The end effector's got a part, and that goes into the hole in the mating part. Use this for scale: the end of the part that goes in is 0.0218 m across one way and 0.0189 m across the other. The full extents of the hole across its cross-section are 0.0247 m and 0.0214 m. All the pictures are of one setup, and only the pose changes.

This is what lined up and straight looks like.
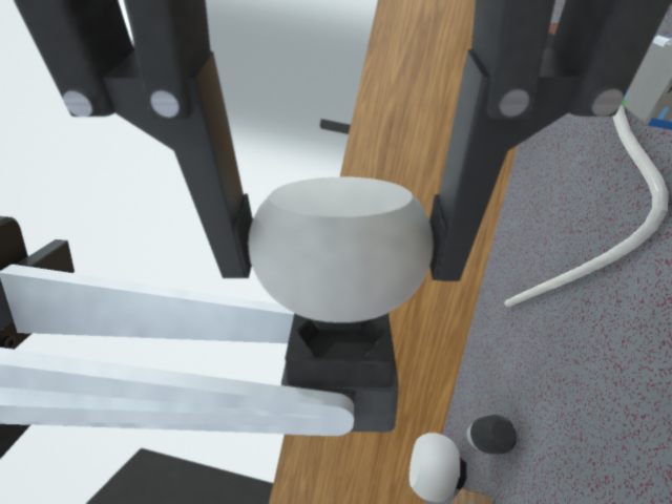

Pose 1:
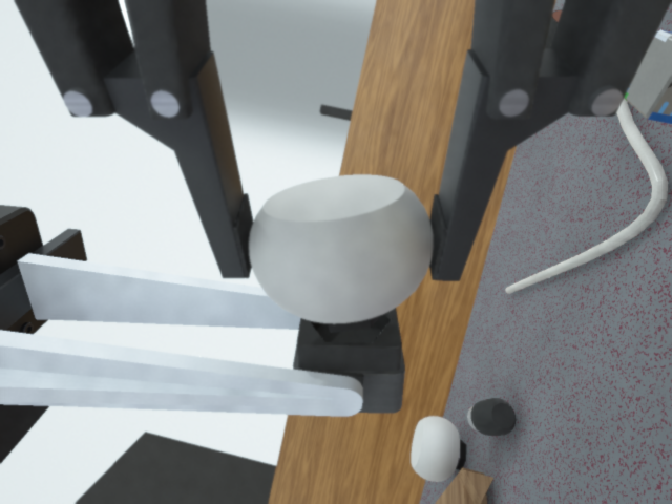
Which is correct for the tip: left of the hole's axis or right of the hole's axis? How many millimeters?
right, 0.3 mm

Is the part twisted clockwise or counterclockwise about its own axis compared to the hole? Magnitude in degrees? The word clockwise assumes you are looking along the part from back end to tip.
0 degrees

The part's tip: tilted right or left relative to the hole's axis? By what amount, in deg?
right, 8 degrees
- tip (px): (350, 310)

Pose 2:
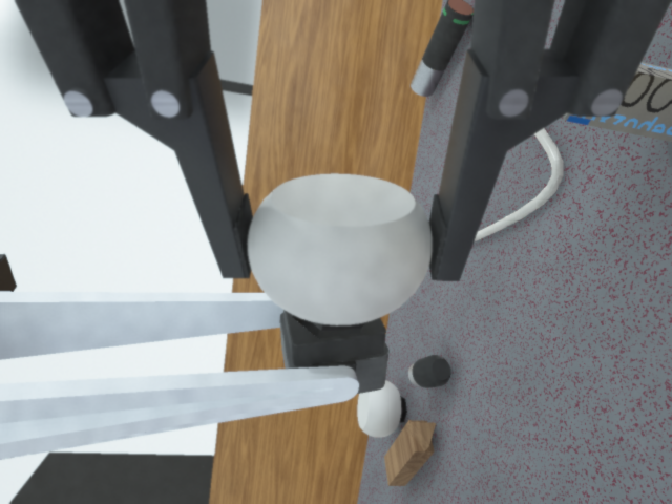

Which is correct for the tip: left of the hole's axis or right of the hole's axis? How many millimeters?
right, 1.3 mm

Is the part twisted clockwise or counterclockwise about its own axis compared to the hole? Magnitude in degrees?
clockwise, 3 degrees

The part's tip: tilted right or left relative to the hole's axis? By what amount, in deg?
left, 2 degrees
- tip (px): (336, 308)

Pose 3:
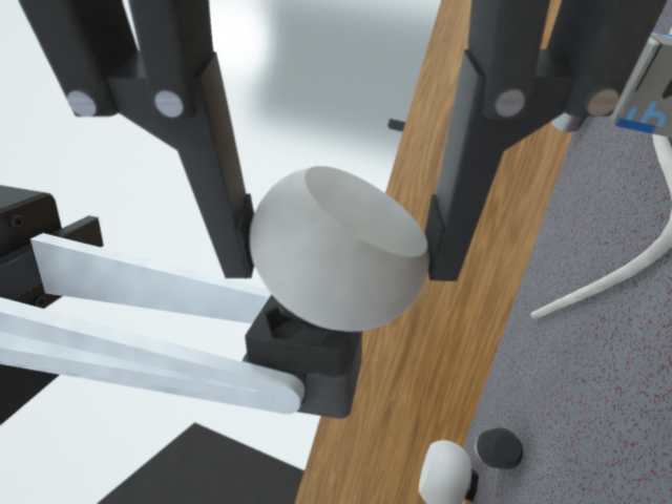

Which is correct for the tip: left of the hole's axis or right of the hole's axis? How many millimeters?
left, 0.2 mm

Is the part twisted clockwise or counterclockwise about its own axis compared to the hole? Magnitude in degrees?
counterclockwise, 10 degrees

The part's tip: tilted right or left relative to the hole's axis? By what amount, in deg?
left, 29 degrees
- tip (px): (303, 300)

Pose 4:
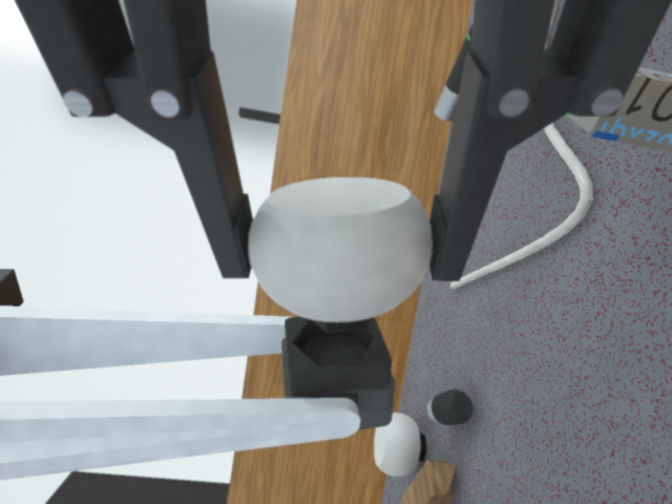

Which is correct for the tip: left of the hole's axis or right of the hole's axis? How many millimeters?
right, 2.2 mm

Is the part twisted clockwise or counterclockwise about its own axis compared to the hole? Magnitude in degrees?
clockwise, 3 degrees

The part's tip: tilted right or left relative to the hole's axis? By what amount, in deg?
right, 2 degrees
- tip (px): (342, 312)

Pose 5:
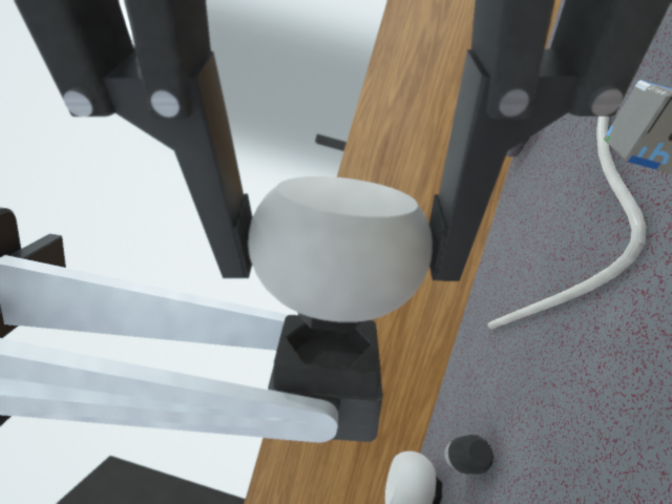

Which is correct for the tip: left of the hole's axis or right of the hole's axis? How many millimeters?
0.0 mm

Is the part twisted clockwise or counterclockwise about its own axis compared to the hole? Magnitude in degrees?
counterclockwise, 4 degrees

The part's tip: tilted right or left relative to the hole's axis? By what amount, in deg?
left, 4 degrees
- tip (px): (330, 312)

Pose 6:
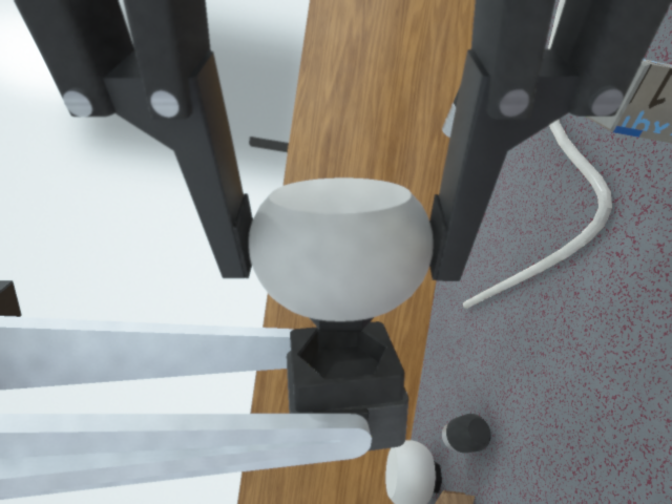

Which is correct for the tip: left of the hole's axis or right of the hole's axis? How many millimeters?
left, 0.4 mm

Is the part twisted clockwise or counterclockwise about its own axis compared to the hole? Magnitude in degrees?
clockwise, 10 degrees

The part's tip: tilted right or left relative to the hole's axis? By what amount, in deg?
0 degrees
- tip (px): (341, 312)

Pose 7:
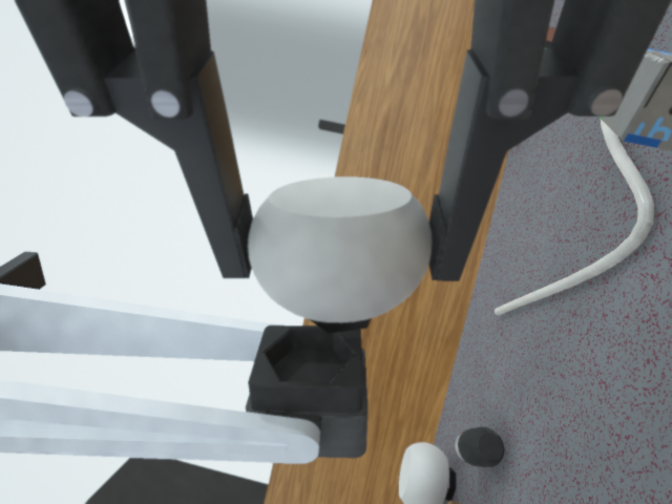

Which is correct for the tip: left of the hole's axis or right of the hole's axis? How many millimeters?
right, 9.0 mm

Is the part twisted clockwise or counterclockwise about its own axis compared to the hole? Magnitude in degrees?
counterclockwise, 13 degrees

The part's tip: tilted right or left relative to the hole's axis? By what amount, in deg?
0 degrees
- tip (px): (340, 311)
